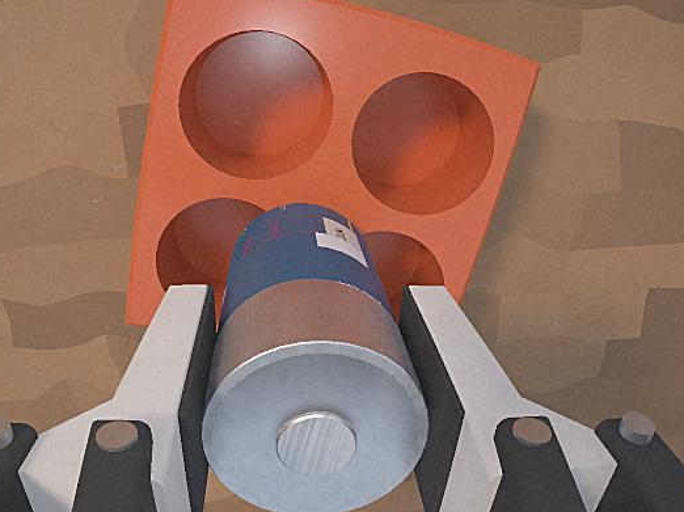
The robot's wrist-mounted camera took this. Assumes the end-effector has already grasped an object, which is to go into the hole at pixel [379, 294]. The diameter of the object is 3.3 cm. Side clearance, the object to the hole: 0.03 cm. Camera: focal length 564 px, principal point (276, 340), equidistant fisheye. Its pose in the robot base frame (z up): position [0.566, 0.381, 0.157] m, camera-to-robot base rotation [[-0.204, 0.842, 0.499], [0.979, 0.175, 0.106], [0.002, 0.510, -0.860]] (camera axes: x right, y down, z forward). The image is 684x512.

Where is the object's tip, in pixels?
(300, 269)

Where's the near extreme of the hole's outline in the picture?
(365, 233)

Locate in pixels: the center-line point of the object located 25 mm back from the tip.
(305, 320)

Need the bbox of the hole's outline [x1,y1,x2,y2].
[312, 231, 444, 352]

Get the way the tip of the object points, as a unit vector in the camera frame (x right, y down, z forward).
[0.00, -0.51, 0.86]

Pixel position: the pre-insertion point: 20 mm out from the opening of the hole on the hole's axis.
(394, 335)

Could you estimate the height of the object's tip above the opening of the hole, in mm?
2.2 mm

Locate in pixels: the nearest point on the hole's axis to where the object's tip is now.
(380, 298)

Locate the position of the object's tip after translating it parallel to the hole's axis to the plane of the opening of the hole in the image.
(300, 265)

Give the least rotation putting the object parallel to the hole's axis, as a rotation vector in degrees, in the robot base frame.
[0, 0, 0]

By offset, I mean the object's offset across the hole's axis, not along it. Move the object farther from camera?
Yes

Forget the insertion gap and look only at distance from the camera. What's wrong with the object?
Too close to the camera.

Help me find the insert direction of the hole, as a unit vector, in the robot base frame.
[0.00, 0.00, -1.00]

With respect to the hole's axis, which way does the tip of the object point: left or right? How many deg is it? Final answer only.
Right, 0.1 degrees

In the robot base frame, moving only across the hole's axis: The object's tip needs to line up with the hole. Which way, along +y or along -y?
+y
